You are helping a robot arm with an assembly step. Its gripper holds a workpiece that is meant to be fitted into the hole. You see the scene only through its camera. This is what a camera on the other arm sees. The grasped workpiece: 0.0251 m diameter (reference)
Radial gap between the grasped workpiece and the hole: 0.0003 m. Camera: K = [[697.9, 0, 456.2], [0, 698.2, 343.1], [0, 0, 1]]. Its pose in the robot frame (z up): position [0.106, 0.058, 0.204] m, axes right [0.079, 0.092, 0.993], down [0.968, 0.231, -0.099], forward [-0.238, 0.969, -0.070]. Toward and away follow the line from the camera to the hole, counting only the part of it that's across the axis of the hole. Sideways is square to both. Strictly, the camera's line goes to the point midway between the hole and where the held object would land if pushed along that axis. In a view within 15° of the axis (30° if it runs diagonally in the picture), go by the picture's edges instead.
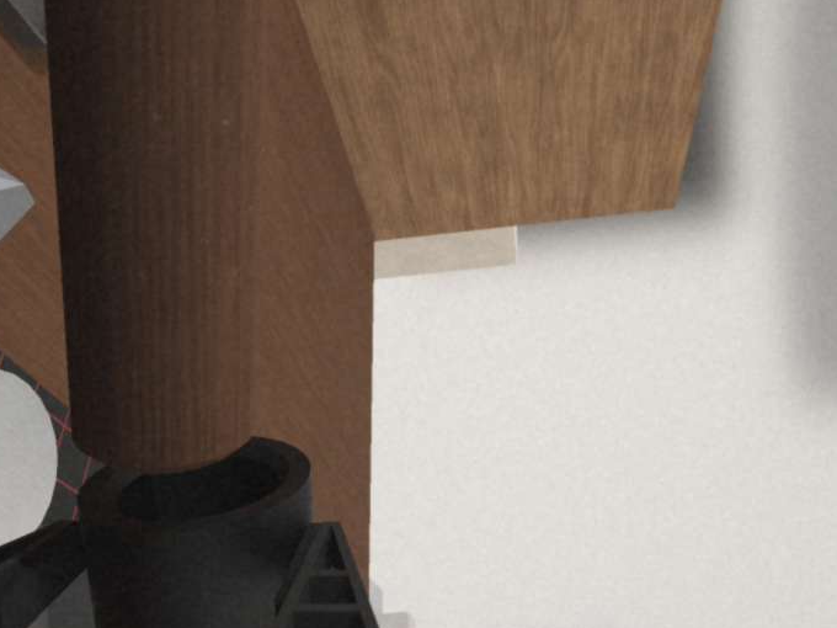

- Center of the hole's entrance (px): (199, 476)
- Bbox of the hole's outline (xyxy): [115, 446, 278, 514]
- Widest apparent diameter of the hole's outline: 165 px
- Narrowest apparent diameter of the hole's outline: 63 px
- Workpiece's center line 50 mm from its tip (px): (162, 83)
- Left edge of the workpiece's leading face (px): (88, 443)
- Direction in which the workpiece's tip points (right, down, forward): [-0.12, 0.94, 0.32]
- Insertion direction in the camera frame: [0.00, 0.97, 0.25]
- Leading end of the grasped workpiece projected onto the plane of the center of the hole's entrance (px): (175, 506)
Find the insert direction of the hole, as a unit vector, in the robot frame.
[0.87, 0.47, -0.12]
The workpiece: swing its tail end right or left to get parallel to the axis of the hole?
Left
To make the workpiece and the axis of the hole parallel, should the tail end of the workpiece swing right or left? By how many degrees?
Left, 5 degrees
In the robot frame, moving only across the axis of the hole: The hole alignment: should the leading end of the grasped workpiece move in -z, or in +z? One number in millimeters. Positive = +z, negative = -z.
-0.5
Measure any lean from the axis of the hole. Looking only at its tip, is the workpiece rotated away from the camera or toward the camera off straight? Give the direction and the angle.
Away from the camera, 6°
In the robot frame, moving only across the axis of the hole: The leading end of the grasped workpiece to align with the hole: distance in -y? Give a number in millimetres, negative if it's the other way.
-9.2
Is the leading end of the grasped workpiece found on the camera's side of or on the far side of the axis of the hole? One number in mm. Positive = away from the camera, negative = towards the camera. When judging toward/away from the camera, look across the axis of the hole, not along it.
-9.7
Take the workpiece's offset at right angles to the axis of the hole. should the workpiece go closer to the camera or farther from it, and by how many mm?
farther from the camera, 9.7 mm
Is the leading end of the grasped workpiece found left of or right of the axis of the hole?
Left
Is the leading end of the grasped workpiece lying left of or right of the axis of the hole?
Left
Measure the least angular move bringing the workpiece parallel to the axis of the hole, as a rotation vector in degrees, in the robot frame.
[3, -6, -4]
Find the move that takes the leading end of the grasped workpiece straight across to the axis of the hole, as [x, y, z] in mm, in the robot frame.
[-5.0, 9.2, -0.5]
